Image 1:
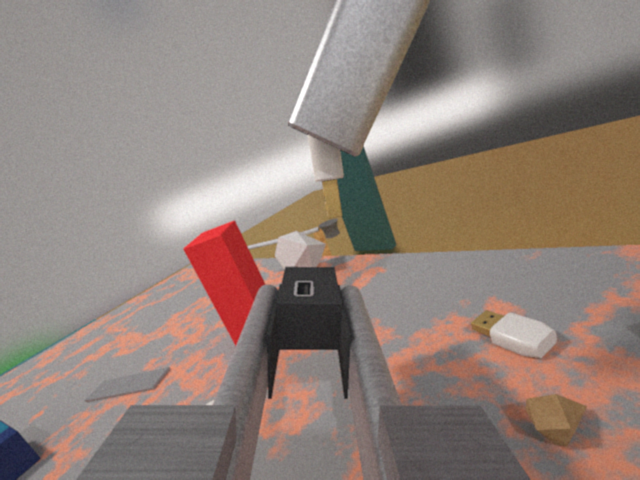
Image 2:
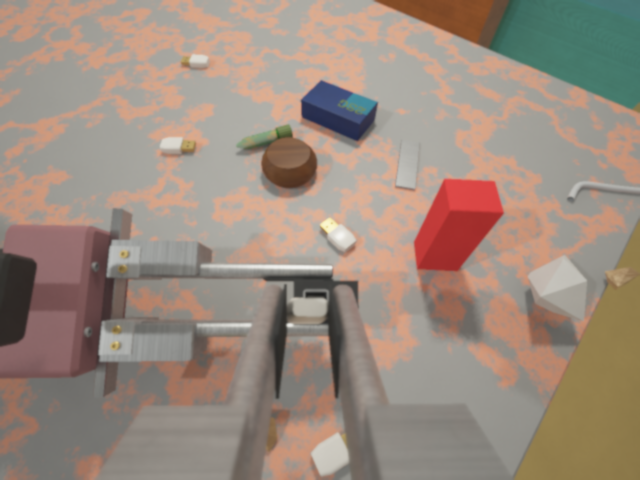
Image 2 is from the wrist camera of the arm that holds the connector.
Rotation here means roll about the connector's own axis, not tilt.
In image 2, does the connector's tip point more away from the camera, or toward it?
away
